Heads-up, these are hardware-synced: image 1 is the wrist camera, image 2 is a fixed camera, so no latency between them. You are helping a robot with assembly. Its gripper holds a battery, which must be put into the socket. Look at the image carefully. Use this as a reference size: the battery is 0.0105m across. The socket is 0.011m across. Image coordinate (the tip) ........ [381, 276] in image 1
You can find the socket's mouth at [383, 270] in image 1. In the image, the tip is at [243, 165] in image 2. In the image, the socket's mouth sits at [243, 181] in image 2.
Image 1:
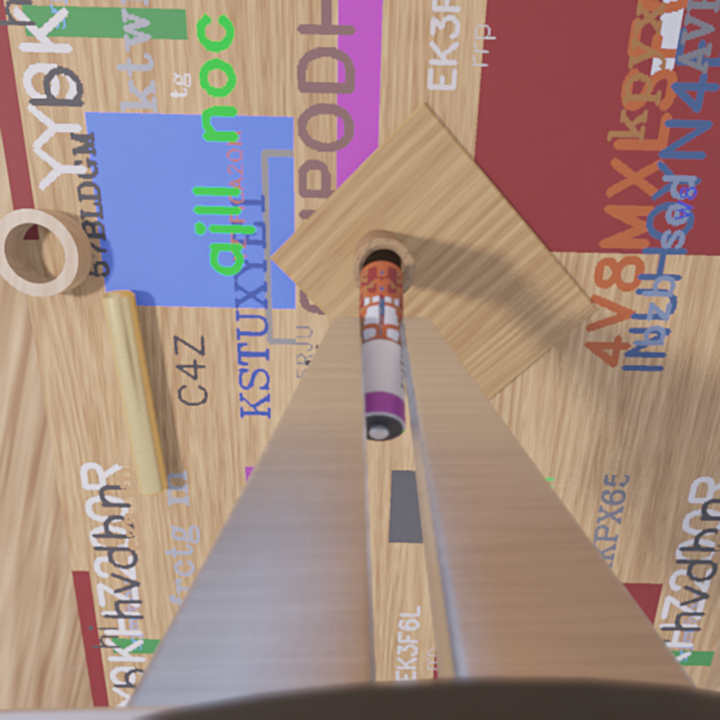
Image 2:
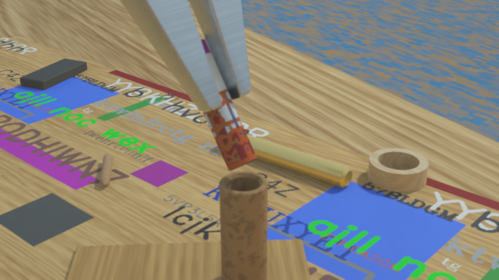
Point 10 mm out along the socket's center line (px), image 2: [243, 155]
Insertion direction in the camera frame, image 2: [0.00, 0.91, 0.42]
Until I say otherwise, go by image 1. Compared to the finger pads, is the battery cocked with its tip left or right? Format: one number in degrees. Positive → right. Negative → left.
+3
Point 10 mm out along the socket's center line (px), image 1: [385, 275]
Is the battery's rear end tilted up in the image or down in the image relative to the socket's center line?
Down
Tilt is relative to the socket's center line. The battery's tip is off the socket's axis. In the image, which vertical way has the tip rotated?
Up
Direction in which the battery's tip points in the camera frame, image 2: [0.40, 0.92, 0.00]
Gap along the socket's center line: 6 mm
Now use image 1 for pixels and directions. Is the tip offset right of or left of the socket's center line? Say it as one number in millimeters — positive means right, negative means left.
-1
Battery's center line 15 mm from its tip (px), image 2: [225, 124]
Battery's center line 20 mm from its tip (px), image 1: [380, 337]
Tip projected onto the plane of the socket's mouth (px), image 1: [380, 273]
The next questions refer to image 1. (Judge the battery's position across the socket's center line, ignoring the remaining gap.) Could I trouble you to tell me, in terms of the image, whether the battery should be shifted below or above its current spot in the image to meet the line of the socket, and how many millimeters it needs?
Above, 1 mm
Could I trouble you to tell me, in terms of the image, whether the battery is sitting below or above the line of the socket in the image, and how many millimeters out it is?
Below, 1 mm
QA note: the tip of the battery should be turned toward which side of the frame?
Left
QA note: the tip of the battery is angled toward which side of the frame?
Right
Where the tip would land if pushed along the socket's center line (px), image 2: [243, 180]
